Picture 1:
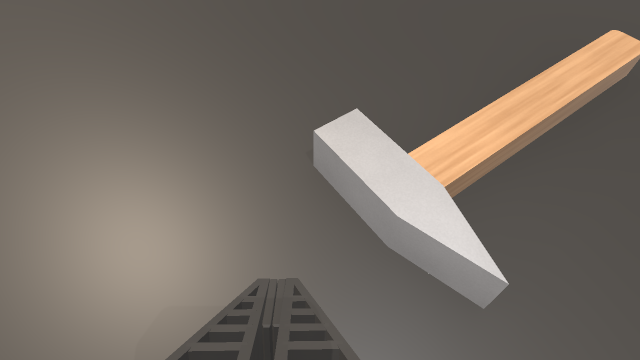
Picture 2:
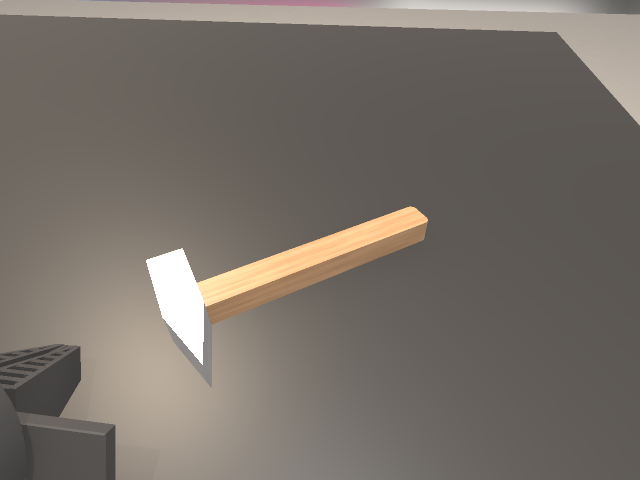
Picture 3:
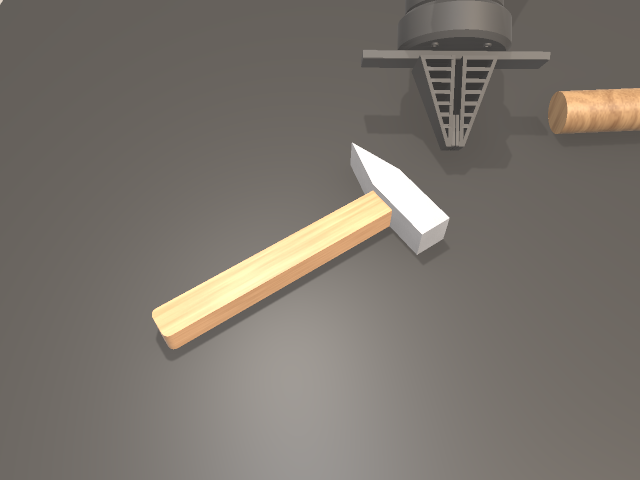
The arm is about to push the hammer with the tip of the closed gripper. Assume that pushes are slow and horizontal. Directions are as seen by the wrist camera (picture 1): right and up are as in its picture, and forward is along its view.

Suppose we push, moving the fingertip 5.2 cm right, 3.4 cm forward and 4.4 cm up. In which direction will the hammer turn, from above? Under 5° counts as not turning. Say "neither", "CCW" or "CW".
neither

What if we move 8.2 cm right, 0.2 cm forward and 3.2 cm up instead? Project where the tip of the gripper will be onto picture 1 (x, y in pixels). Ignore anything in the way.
[541, 199]
